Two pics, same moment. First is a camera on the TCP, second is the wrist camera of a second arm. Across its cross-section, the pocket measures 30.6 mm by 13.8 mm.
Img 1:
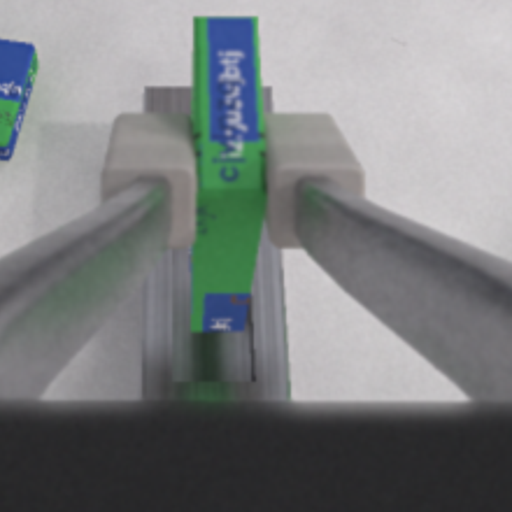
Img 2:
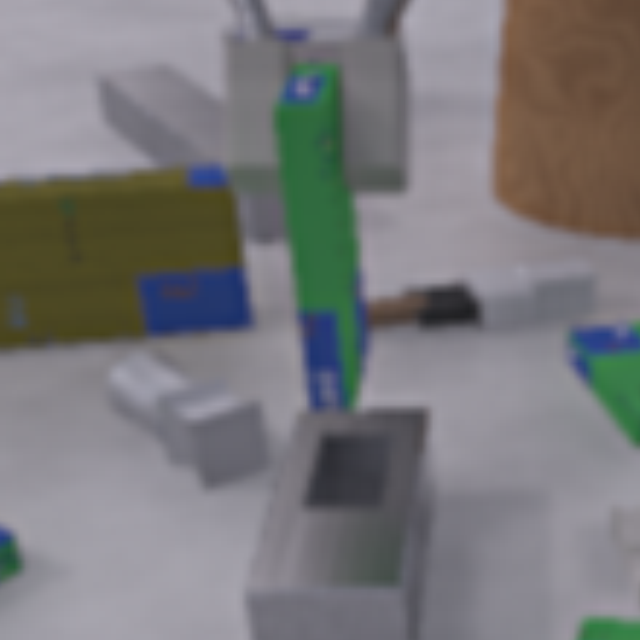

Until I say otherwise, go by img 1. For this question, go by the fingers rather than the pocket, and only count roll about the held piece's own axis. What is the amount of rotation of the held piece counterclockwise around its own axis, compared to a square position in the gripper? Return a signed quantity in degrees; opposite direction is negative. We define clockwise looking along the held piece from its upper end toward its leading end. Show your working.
Across its leading end, its midline runs from [194, 256] to [236, 256]
Square in the fingers, that would run from [194, 256] to [236, 256]
So it's rolled about 0°
Final answer: 0
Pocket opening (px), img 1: [212, 292]
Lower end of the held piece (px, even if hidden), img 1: [215, 256]
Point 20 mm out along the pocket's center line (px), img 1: [215, 248]
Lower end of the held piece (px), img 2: [340, 382]
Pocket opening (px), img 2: [350, 469]
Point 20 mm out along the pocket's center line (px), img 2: [338, 364]
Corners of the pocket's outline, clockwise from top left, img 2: [321, 433], [395, 432], [381, 508], [301, 509]
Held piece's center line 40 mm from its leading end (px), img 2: [315, 146]
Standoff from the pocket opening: 16.8 mm
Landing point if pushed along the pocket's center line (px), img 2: [350, 469]
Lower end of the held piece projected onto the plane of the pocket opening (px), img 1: [212, 292]
